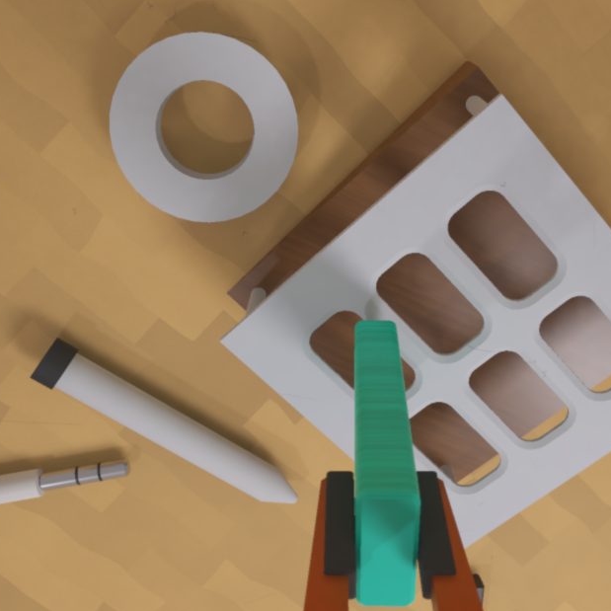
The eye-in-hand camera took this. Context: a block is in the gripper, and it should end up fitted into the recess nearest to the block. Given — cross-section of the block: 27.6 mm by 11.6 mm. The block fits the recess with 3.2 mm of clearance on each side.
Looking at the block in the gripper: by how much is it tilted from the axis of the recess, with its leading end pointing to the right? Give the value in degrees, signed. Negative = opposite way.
+1
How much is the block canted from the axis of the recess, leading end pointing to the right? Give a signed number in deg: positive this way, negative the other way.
+1
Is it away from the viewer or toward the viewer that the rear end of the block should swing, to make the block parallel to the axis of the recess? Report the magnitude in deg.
1 degree away
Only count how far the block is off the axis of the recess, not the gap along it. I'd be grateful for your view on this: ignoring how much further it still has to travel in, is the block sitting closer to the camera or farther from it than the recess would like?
closer
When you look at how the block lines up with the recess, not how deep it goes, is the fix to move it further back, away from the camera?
Yes
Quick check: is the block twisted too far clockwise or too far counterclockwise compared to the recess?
clockwise
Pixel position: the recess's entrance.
[363, 362]
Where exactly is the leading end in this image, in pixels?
[374, 362]
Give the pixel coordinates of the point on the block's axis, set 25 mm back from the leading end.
[377, 410]
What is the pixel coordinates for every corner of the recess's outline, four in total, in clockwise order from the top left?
[301, 343], [346, 305], [423, 380], [378, 415]
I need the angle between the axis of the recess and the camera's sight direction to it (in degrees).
30
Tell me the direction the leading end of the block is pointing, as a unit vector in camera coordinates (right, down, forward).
[0.02, -0.39, 0.92]
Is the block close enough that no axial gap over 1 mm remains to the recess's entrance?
no
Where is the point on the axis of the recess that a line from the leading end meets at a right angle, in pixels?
[363, 372]
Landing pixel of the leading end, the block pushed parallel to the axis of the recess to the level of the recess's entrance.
[373, 352]
